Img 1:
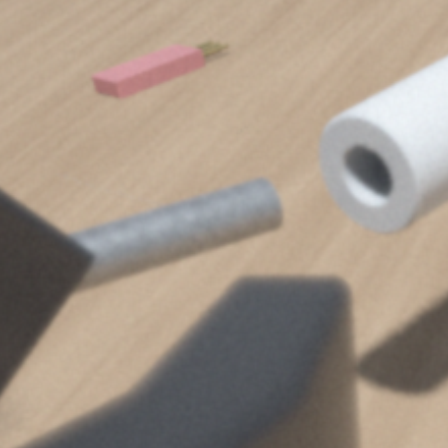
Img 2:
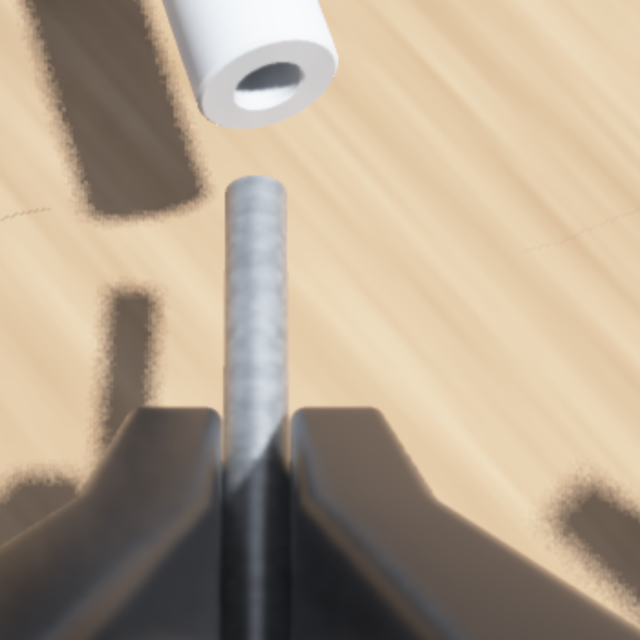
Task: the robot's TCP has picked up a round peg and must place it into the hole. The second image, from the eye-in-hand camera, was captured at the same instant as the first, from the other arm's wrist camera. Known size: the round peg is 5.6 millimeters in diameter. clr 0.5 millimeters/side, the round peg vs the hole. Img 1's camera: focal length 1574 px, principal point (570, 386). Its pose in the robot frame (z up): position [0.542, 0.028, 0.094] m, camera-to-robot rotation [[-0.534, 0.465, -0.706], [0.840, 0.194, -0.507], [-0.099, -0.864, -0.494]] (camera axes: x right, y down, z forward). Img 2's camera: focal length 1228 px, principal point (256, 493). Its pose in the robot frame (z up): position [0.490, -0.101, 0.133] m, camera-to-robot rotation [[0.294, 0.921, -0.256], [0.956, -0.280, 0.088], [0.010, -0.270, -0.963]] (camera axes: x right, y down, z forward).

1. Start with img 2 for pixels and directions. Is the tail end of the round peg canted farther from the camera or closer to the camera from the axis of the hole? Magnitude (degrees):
Closer, 7°
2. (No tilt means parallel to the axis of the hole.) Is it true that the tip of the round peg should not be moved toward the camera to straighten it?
No
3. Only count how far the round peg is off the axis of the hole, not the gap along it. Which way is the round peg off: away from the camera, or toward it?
toward
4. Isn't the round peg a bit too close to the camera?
Yes
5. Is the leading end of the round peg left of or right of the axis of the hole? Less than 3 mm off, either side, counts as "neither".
Left
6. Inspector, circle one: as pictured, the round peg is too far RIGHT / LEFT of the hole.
Left
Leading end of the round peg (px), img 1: (268, 203)
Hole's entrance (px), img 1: (367, 175)
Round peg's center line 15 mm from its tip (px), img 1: (134, 244)
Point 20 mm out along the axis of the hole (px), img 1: (238, 251)
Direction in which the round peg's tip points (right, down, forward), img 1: [0.76, -0.33, 0.56]
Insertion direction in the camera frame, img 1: [0.53, -0.47, 0.71]
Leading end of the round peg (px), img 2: (255, 192)
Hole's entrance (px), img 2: (269, 86)
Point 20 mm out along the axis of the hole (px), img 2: (335, 274)
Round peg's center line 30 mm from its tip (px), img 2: (255, 507)
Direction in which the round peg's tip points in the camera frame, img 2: [0.00, -0.94, 0.33]
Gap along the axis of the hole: 10.5 mm
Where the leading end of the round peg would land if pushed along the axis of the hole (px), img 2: (222, 95)
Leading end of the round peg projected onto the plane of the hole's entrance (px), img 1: (333, 166)
